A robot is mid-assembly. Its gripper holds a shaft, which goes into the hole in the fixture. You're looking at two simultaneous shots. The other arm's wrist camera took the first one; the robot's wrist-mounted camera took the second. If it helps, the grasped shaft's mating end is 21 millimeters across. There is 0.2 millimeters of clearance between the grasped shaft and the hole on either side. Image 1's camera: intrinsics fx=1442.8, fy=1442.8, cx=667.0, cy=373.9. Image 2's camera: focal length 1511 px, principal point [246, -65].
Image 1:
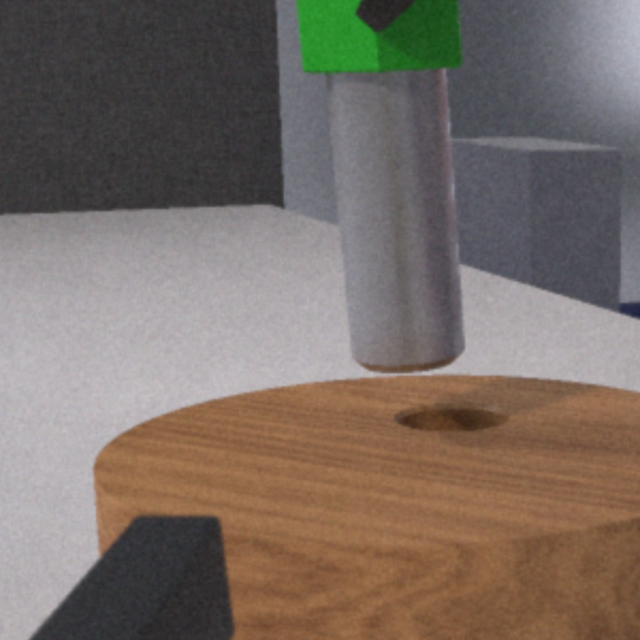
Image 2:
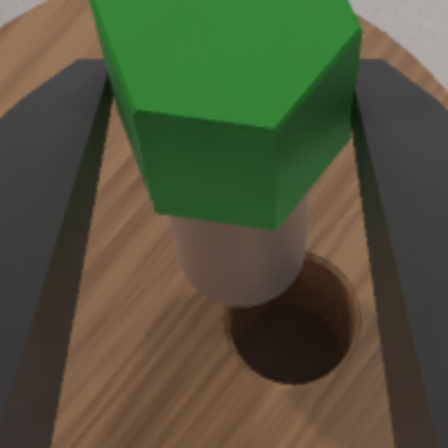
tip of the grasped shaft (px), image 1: [409, 362]
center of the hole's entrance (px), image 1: [454, 416]
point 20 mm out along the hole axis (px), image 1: [452, 315]
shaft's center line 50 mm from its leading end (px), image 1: [387, 89]
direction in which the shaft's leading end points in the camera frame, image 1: [0.03, 0.97, 0.25]
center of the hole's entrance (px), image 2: [292, 318]
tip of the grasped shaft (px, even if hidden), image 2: [241, 245]
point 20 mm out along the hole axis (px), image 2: [296, 293]
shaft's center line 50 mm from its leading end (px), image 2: [233, 135]
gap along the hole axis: 13 mm
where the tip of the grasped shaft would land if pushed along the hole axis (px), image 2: [241, 263]
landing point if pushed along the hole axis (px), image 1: [410, 429]

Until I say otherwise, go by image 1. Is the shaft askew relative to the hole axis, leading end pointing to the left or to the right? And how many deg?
right, 3°

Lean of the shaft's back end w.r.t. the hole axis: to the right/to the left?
left

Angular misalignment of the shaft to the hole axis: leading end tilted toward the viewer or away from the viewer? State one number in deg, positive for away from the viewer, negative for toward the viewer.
1

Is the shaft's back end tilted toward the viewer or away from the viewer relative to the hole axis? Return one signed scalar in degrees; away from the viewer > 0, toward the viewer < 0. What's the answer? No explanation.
-1

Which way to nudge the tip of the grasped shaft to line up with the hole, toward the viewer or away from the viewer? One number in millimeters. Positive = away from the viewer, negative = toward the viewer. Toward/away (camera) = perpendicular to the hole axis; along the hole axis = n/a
9

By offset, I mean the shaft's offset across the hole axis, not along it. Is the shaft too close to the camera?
Yes.

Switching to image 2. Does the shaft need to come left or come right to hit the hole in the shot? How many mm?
Right, 9 mm

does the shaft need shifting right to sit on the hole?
yes

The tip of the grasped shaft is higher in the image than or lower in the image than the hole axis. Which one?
higher

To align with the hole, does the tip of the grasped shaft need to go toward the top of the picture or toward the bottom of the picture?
down
